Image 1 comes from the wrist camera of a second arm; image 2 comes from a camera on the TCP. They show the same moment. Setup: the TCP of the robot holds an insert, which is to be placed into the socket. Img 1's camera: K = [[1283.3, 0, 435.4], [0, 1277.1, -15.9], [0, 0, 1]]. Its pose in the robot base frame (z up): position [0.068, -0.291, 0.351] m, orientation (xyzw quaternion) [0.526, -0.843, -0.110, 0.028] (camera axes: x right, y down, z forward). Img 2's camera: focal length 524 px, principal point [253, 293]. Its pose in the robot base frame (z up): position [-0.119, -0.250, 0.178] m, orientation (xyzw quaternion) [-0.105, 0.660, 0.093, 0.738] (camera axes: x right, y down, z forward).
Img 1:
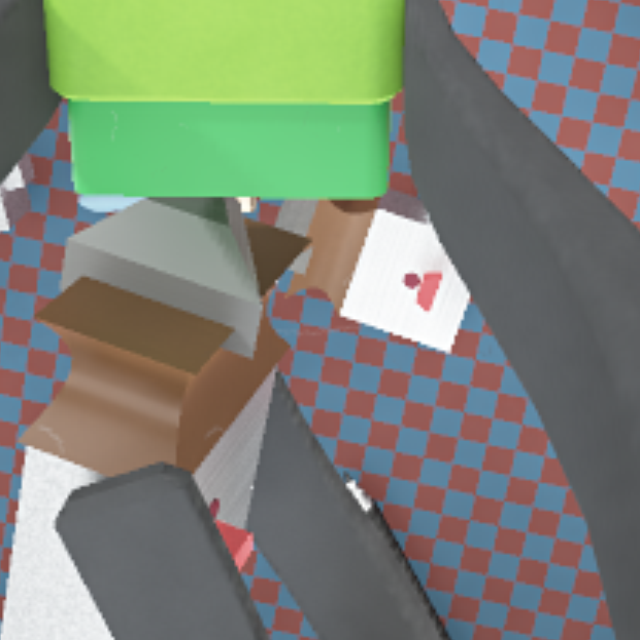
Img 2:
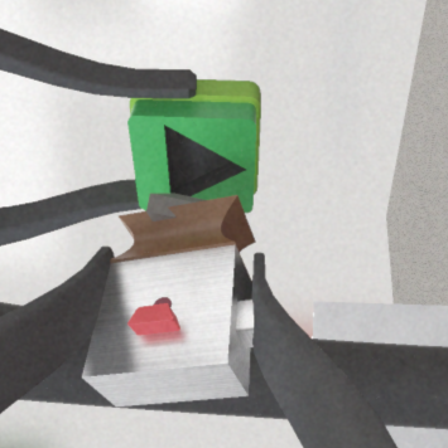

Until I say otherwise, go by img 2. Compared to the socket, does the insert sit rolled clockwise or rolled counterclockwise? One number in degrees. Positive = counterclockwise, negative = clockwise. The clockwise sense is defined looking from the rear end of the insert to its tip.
17
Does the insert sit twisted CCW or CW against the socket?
It sits twisted 17° CCW.
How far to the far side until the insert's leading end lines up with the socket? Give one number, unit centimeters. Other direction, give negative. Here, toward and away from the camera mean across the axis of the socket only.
-0.6
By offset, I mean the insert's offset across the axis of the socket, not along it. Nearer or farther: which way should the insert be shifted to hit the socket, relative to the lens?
Nearer
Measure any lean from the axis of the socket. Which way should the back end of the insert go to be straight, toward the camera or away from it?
Toward the camera, by 11°.
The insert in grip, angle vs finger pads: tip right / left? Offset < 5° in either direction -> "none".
none
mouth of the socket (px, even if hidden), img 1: [250, 122]
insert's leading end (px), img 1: [198, 201]
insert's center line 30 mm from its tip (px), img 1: [161, 418]
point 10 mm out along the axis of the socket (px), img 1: [252, 201]
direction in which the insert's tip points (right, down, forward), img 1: [0.21, -0.94, -0.28]
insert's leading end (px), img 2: [192, 204]
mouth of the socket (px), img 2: [194, 168]
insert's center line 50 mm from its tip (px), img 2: [171, 354]
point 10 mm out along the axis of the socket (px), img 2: [191, 186]
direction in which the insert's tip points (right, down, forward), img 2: [0.03, -0.82, 0.58]
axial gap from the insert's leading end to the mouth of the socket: 1.0 cm
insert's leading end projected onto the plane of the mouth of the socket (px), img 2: [194, 186]
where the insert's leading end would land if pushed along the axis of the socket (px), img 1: [195, 122]
